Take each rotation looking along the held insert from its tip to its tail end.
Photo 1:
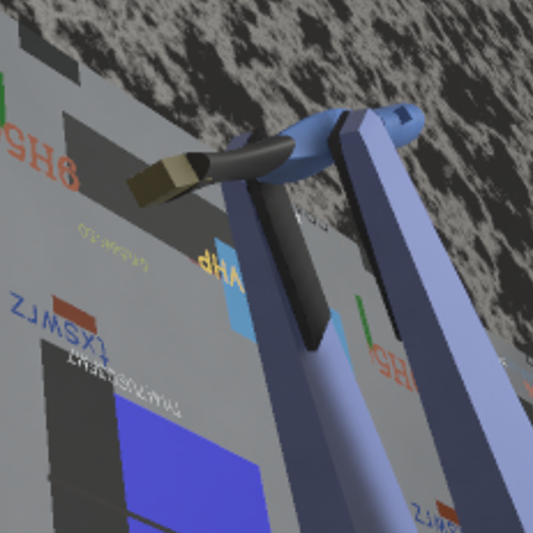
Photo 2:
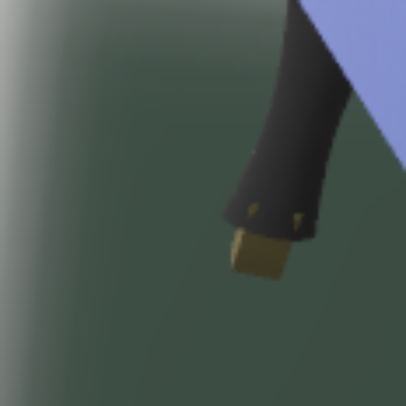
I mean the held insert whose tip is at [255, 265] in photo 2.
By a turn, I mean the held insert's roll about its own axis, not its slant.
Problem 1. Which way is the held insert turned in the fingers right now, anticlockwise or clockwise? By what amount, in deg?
Anticlockwise, 17.6°
